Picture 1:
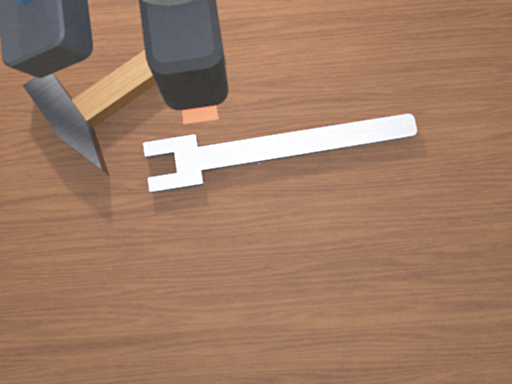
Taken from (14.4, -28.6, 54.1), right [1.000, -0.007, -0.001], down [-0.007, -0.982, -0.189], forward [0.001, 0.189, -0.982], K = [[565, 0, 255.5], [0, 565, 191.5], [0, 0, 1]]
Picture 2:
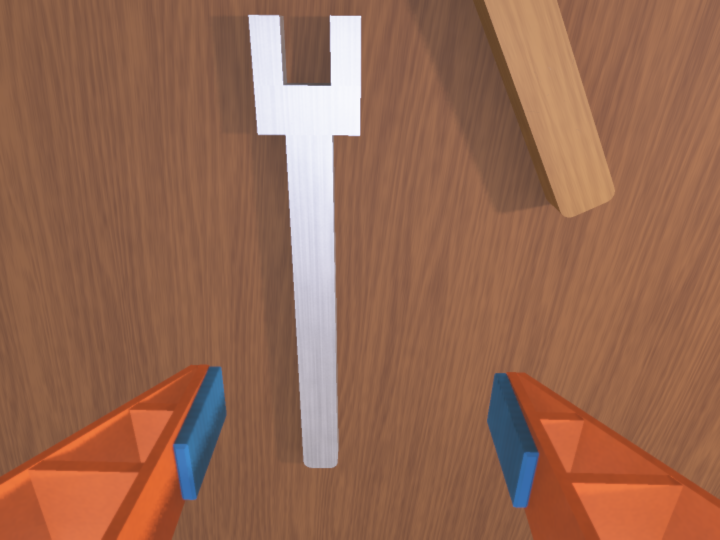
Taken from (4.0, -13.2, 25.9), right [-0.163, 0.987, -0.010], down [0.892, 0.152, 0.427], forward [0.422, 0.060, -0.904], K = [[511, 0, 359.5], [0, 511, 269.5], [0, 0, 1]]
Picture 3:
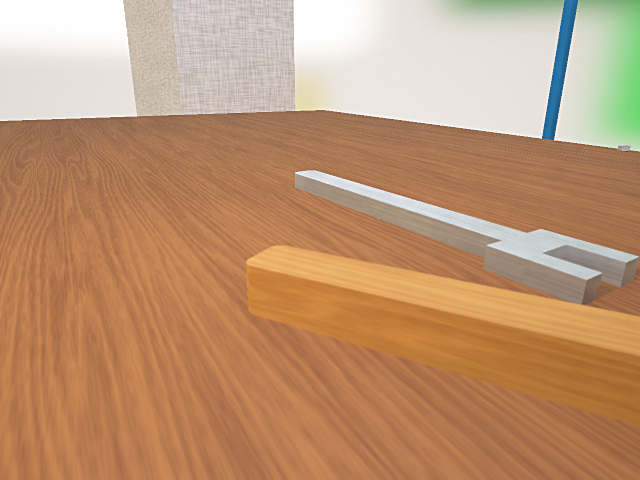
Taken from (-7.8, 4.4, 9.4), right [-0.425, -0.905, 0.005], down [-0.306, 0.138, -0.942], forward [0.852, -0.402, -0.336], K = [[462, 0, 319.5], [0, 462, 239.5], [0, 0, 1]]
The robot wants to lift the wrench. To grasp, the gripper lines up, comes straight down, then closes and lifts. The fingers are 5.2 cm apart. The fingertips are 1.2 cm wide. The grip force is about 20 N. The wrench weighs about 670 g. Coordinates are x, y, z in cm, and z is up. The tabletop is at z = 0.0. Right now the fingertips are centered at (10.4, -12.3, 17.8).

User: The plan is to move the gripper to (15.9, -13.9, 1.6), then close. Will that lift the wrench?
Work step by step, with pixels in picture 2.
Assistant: Open fingertips: (265, 270) and (363, 272)
Their height above the table: 1.6 cm
Way in: clear.
Between the pads: nothing. They close 0.3 cm short of it.
Answer: No.
